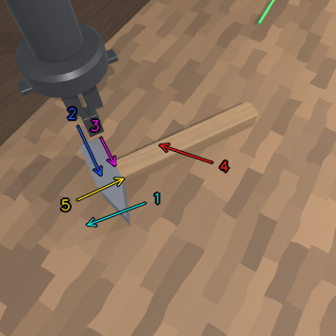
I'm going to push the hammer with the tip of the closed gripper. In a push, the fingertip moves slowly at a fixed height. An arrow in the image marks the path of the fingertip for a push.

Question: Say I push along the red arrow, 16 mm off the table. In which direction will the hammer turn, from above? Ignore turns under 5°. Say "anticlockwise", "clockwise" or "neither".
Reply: anticlockwise

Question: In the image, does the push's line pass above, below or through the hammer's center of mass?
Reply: Above it

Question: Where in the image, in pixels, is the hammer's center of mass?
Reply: (115, 171)
